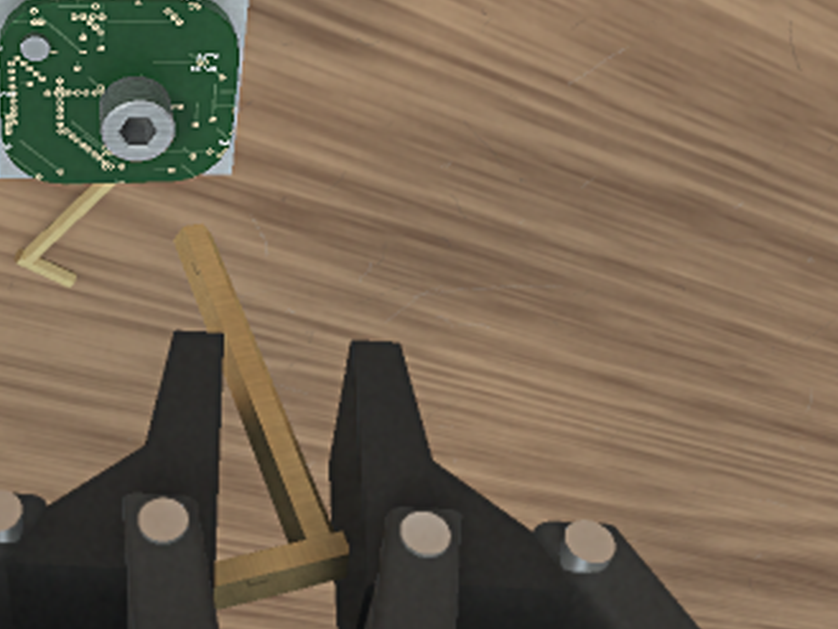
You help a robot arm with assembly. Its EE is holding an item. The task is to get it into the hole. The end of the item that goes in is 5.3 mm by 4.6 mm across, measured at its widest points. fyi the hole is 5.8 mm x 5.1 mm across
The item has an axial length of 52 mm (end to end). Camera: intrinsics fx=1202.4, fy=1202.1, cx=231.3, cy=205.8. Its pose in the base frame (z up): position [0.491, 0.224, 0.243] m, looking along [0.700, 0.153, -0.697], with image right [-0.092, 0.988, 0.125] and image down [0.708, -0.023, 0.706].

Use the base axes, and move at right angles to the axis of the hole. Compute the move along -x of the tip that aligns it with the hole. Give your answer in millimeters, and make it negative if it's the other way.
-5
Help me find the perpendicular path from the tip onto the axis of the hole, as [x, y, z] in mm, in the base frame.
[5.4, -4.5, 0.6]
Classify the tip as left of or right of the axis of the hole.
Right
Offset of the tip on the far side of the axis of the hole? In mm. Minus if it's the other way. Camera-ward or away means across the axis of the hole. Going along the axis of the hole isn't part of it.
-5
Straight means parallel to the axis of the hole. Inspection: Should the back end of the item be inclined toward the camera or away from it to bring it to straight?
The back end should be inclined 5° toward the camera.
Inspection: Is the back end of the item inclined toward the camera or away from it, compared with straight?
The back end is inclined 5° away from the camera.
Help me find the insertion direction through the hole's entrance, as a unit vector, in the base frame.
[0.11, 0.00, -0.99]
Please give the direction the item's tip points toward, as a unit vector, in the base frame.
[0.04, -0.17, -0.98]
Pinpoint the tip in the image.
(191,235)
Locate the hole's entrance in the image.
(138,133)
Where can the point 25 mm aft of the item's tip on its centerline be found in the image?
(249,380)
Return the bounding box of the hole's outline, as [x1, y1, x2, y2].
[120, 119, 156, 146]
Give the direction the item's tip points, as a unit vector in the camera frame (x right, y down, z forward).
[-0.29, -0.66, 0.69]
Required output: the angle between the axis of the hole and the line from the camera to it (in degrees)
35
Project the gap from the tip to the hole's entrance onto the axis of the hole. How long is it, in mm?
31 mm
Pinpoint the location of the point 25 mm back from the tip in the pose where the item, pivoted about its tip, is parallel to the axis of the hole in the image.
(215,374)
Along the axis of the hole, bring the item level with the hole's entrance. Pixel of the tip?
(169,103)
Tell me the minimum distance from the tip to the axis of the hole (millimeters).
7
